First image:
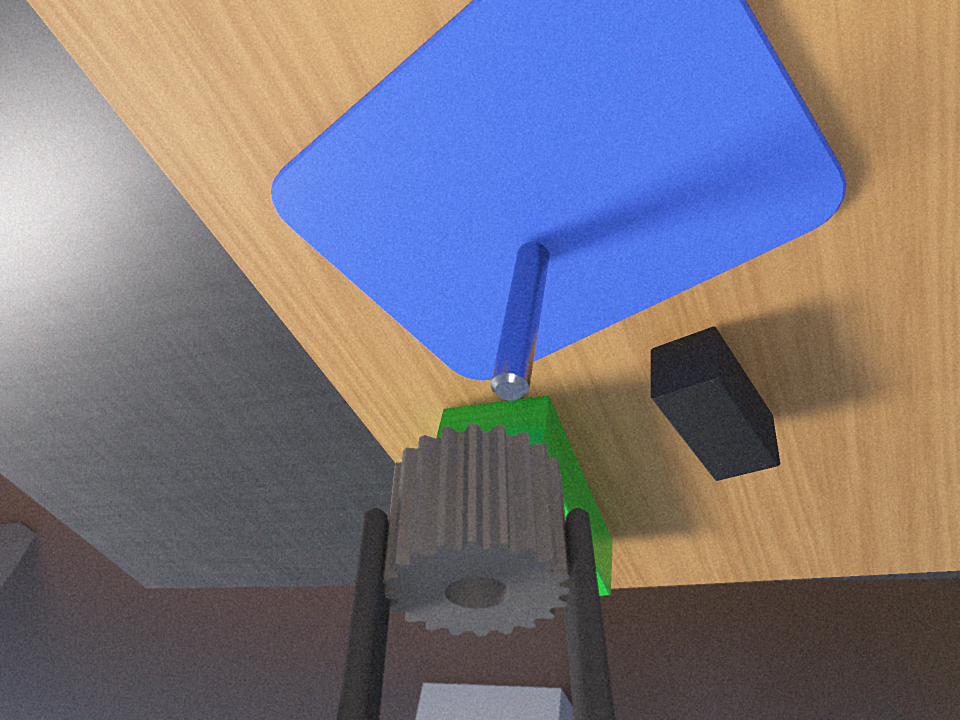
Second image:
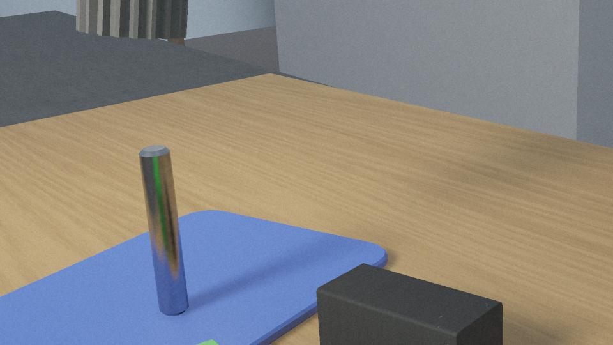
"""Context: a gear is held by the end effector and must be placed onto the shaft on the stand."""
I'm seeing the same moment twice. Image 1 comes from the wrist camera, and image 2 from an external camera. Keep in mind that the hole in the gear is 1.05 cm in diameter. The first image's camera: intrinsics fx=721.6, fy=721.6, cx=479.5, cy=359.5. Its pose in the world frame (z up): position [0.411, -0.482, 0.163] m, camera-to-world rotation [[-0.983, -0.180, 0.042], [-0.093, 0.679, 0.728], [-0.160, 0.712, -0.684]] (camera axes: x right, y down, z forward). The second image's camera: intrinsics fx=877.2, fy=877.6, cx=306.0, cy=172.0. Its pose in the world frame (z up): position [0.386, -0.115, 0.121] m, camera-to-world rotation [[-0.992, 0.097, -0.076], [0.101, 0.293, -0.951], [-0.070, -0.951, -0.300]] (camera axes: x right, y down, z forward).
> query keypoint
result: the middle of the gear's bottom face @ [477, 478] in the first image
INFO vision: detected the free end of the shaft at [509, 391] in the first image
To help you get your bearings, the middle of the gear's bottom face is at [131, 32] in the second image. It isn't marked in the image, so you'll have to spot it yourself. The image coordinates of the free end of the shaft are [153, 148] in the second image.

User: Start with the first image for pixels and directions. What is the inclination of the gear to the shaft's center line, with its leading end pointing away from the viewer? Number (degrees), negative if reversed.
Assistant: +3.1

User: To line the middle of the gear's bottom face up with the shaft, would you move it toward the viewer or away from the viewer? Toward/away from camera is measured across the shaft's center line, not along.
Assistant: away

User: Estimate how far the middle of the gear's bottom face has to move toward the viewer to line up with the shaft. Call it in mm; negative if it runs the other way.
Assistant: -10.4

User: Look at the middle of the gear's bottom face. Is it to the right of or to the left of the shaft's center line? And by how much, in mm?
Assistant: left, 3.1 mm

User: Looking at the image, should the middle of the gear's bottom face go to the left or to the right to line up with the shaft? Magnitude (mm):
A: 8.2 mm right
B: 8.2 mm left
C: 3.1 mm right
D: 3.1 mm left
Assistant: C

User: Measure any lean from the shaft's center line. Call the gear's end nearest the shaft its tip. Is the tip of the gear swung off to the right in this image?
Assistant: No.

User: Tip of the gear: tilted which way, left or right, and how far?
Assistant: 8.9° to the left
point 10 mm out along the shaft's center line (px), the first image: [503, 425]
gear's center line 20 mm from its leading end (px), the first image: [477, 576]
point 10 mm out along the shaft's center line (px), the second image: [149, 114]
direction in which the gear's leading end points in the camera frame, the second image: [-0.08, 0.97, 0.24]
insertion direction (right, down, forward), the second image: [0.07, 0.95, 0.30]
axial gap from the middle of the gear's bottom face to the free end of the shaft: 31.6 mm
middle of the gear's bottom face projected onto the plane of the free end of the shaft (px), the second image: [145, 139]
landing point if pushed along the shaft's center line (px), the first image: [501, 357]

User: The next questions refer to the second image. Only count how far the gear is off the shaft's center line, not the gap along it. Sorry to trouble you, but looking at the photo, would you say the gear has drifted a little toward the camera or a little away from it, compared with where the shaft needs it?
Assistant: away

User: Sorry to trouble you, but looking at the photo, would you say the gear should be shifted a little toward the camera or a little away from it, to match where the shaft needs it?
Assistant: toward
